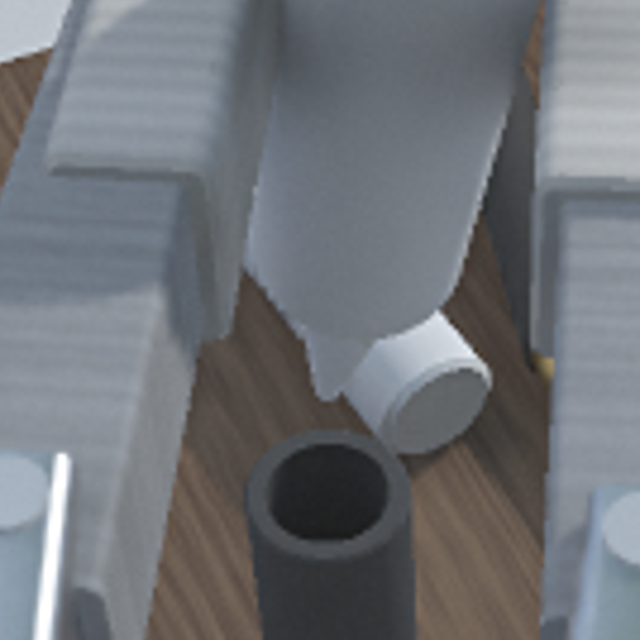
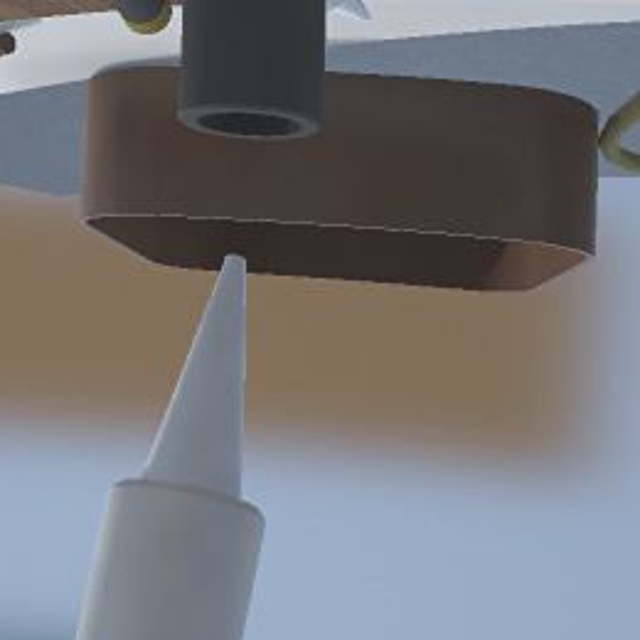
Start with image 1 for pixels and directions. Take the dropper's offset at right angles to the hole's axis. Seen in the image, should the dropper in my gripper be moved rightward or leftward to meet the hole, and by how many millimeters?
Leftward, 0.8 mm
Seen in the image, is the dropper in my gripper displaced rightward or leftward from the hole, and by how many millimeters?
Rightward, 0.8 mm
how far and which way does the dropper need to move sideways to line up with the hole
0.8 mm left
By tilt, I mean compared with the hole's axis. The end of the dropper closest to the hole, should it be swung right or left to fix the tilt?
It should be swung right.
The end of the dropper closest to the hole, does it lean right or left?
It leans left.
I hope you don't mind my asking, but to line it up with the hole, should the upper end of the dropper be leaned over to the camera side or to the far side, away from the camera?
Far side
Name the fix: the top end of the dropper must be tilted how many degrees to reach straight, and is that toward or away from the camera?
15 degrees away from the camera
